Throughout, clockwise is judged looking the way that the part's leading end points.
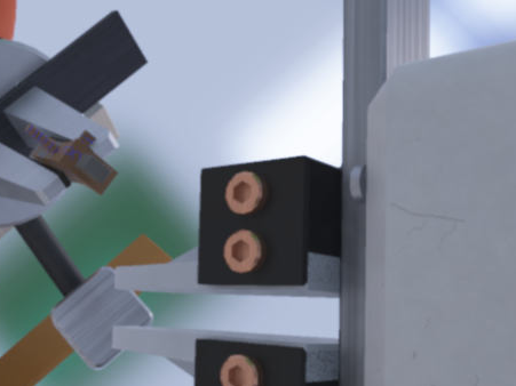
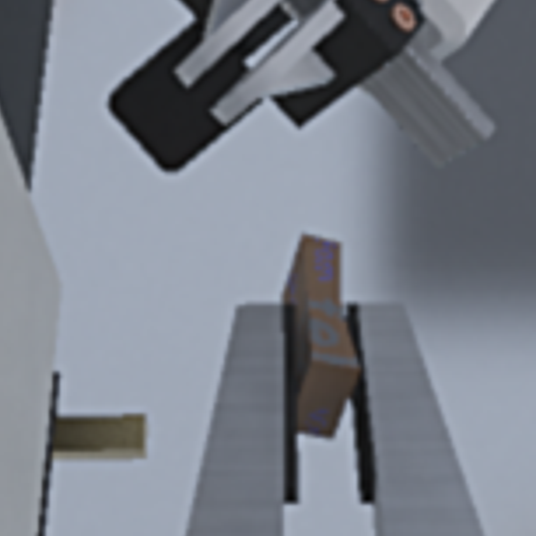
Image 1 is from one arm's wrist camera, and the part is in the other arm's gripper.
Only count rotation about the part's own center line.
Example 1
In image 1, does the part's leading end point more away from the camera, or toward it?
toward
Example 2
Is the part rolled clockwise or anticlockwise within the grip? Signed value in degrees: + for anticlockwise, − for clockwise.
-15
